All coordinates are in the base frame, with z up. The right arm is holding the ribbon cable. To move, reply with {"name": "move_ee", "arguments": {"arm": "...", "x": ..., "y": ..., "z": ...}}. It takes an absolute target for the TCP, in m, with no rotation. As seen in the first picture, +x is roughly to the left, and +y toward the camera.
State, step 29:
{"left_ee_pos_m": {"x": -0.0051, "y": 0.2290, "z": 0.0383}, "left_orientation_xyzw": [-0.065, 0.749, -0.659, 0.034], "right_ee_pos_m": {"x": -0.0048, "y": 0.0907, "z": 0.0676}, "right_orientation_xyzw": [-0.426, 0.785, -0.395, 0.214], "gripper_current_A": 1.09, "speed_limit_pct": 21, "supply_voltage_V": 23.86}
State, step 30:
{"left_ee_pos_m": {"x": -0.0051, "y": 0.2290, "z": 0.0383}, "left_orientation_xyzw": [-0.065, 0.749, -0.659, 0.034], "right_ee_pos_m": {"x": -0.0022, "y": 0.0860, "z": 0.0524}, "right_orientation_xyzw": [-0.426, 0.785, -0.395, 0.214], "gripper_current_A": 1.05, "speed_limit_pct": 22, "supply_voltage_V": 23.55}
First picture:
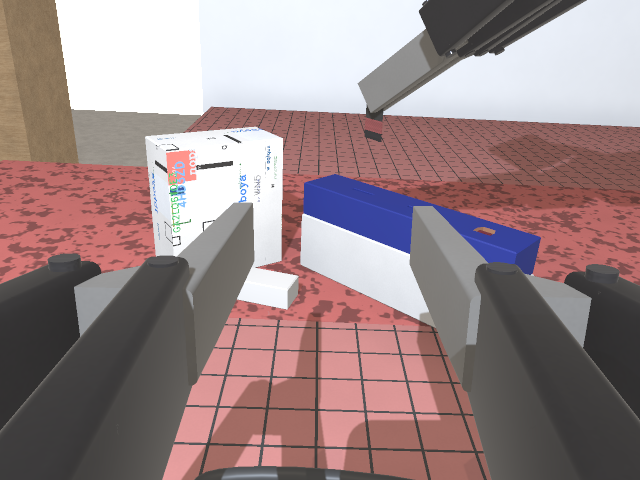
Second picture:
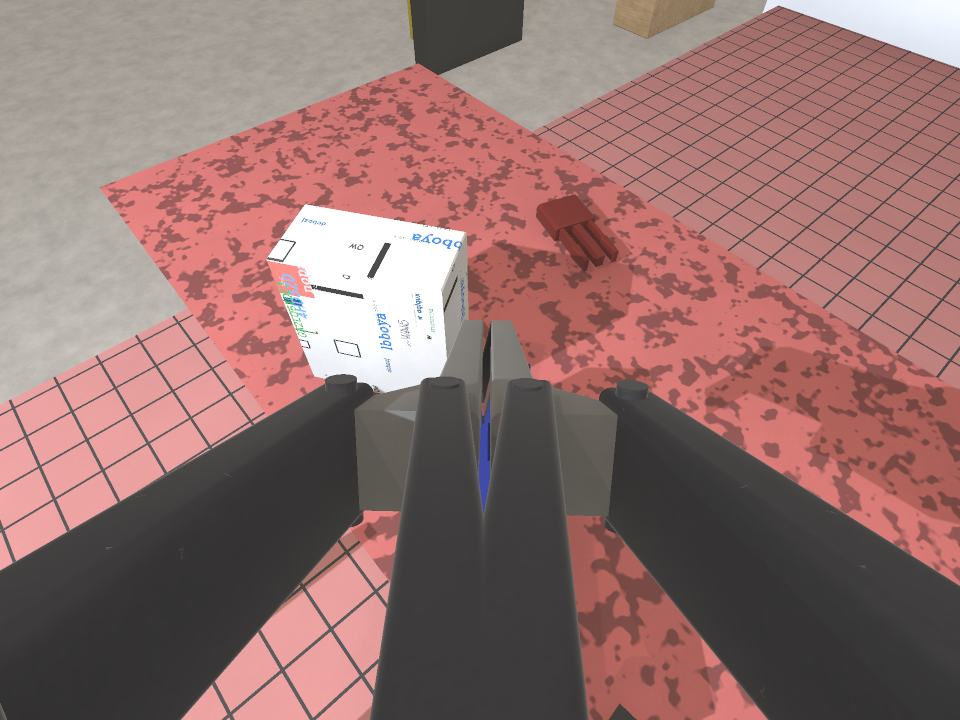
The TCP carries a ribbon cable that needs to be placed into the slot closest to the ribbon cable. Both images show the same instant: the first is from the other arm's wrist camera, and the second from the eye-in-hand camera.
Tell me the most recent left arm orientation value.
[-0.065, 0.749, -0.659, 0.034]
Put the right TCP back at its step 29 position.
{"name": "move_ee", "arguments": {"arm": "right", "x": -0.0048, "y": 0.0907, "z": 0.0676}}
